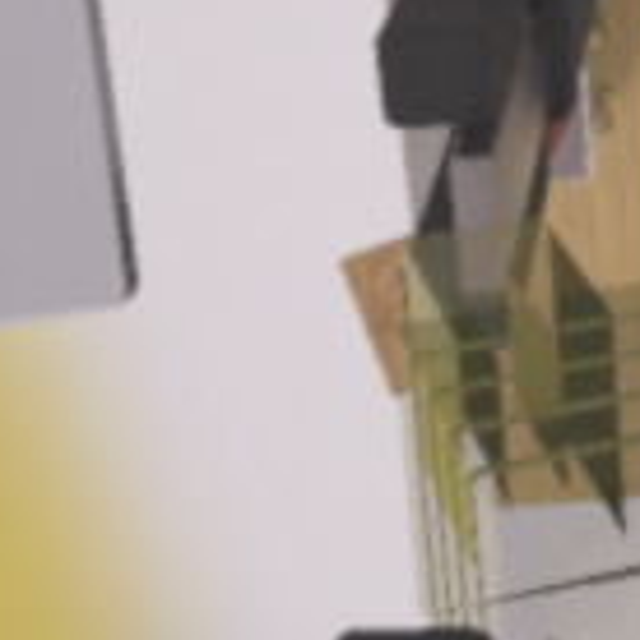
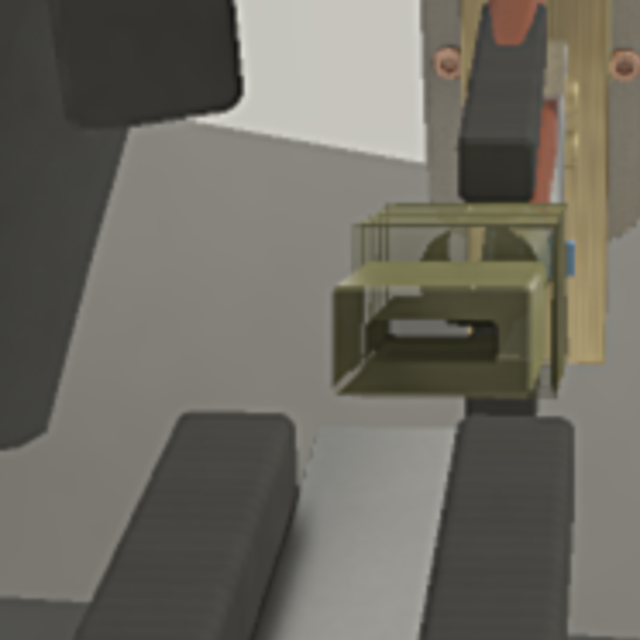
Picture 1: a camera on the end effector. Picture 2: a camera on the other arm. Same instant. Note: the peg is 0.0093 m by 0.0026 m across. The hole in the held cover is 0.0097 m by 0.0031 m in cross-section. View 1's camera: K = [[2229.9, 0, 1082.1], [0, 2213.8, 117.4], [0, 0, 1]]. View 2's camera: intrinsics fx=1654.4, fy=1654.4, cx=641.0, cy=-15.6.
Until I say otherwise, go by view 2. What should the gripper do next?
Swing the held cover's rear end 5.5 degrees to the left and 18.2 degrees nearer to the camera, pivoting on its leading end. Shift the held cover 1 mm to the left and 2 mm nearer to the camera. Then guide it straight on.
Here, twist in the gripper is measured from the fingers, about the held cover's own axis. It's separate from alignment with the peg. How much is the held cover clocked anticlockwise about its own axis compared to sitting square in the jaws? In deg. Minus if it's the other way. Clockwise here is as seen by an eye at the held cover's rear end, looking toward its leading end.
-1.6
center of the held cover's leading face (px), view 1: (483, 342)
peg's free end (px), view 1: (477, 226)
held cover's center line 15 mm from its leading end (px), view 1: (553, 461)
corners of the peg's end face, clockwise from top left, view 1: (448, 159), (492, 157), (505, 291), (463, 294)
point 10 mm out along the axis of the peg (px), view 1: (459, 289)
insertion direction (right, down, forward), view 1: [-0.14, -0.33, 0.93]
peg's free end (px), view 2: (392, 446)
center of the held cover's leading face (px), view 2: (431, 341)
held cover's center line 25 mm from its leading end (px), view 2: (471, 288)
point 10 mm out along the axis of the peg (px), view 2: (412, 364)
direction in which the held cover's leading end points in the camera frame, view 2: [-0.01, -0.03, -1.00]
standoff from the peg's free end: 17 mm
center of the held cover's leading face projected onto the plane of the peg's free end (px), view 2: (400, 475)
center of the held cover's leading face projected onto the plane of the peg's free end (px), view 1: (511, 230)
